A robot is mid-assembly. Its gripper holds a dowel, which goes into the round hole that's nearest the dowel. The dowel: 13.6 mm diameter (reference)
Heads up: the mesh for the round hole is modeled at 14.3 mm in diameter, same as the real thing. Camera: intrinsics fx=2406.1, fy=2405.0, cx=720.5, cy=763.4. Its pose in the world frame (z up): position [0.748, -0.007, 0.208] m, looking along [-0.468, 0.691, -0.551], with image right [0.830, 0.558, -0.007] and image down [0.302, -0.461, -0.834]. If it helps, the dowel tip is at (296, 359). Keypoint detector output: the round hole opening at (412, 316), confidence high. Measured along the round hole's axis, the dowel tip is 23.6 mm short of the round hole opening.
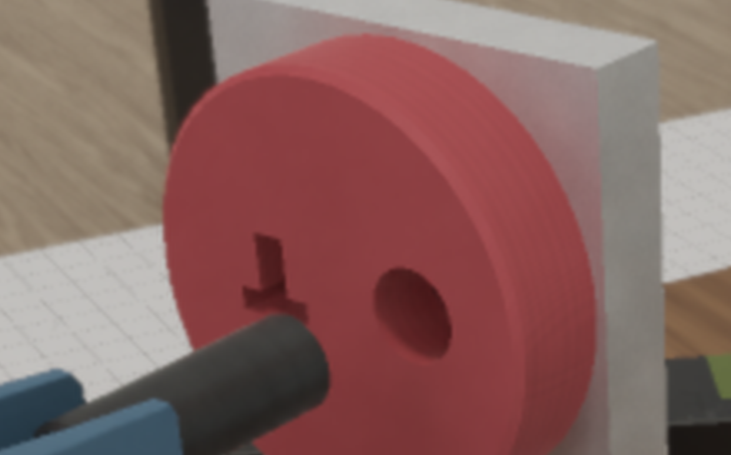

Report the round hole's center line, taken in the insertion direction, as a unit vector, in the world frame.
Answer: [0.00, 1.00, 0.00]
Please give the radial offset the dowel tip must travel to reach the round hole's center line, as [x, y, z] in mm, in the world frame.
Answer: [0.0, 0.0, -2.2]
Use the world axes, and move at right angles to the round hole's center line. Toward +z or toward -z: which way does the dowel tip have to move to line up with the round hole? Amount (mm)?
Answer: -z, 2.2 mm
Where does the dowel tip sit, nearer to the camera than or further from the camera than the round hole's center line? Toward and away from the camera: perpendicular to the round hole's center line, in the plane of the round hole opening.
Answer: nearer
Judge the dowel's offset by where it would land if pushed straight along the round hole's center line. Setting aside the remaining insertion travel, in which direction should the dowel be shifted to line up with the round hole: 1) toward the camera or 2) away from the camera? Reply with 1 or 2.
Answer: 2
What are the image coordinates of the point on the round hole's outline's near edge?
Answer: (443, 300)
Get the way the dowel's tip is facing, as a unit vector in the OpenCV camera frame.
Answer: [0.56, -0.46, 0.69]
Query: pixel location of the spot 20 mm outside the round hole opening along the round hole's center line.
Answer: (316, 365)
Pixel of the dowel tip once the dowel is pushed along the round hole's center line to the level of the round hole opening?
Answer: (410, 301)
